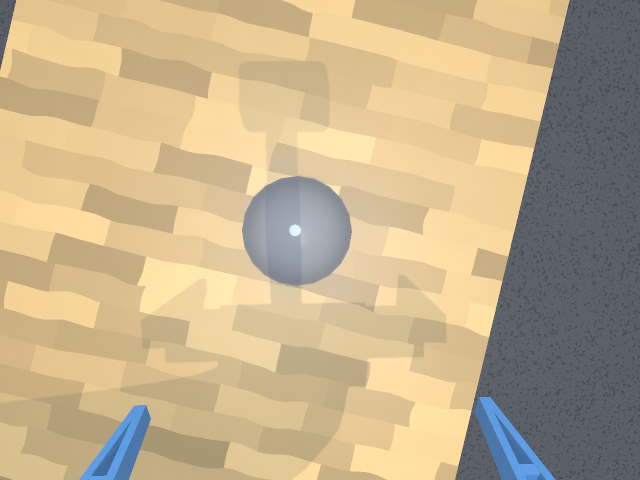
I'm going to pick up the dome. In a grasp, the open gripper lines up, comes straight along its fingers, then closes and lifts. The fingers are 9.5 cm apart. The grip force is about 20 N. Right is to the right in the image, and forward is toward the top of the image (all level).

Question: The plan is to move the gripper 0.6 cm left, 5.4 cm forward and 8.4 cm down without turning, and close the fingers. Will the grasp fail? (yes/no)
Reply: no

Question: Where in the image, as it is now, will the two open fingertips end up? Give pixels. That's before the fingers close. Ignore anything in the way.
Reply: [206, 229] and [395, 226]

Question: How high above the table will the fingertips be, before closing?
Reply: 0.8 cm

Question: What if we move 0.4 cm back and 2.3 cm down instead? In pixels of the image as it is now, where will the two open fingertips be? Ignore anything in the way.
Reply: [176, 393] and [449, 387]

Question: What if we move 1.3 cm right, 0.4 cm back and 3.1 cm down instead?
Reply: [219, 383] and [475, 377]

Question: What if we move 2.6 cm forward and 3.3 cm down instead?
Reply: [186, 300] and [439, 295]

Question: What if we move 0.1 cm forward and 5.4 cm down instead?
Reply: [202, 352] and [423, 348]

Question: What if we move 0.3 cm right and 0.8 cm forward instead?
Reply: [158, 384] and [486, 376]
